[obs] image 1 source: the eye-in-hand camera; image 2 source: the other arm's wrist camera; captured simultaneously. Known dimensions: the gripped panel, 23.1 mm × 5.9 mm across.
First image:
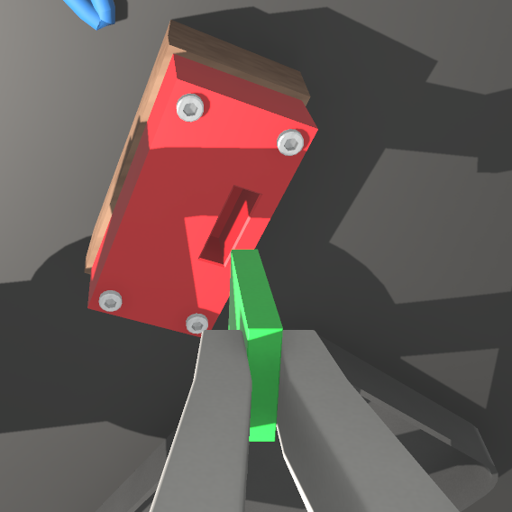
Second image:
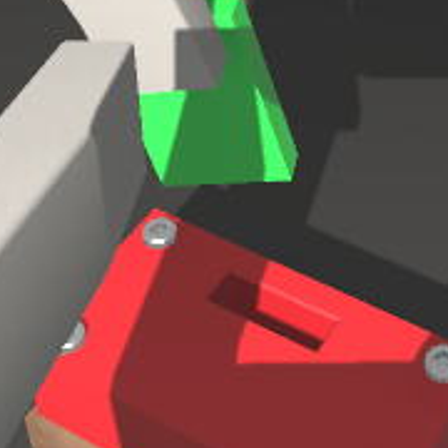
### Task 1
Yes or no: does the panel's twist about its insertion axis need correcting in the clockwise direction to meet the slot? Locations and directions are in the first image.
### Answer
Yes

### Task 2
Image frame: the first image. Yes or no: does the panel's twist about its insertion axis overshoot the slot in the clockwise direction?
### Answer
No

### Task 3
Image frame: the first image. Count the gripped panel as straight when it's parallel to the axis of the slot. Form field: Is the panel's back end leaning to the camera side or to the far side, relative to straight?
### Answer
The back end leans 13° to the camera side.

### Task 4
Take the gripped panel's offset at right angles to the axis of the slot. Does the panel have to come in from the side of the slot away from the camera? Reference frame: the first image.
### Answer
No
